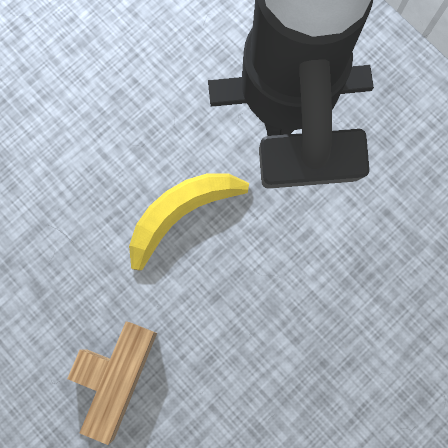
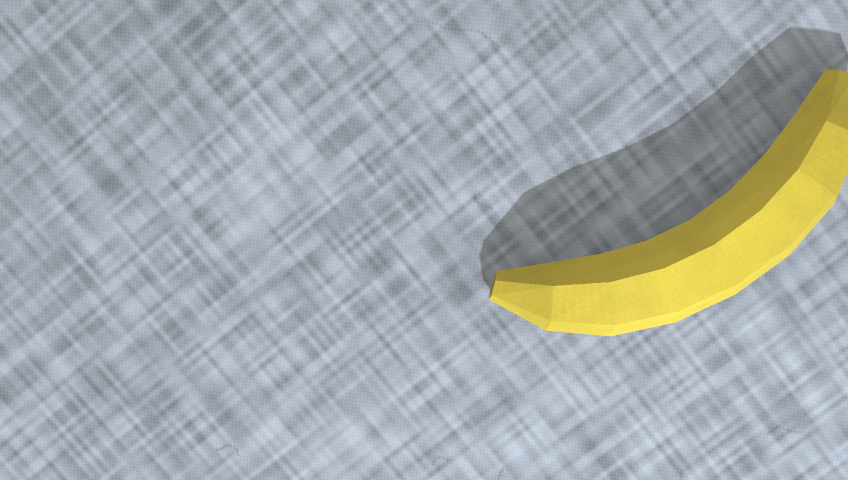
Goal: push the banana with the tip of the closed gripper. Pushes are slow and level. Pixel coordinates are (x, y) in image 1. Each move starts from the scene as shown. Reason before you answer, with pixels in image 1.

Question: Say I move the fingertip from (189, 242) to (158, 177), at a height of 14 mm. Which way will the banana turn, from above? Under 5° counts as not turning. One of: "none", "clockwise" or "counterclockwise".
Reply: Center of mass: (179, 208)
Looking along the push, its line passes 5 mm left of the center of mass.
Pushing on the left turns it clockwise.
Answer: clockwise

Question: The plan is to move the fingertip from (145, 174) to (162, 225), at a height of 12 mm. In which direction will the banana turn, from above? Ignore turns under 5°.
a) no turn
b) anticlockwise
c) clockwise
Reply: Center of mass: (179, 208)
Looking along the push, its line passes 21 mm right of the center of mass.
Pushing on the right turns it counterclockwise.
Answer: b
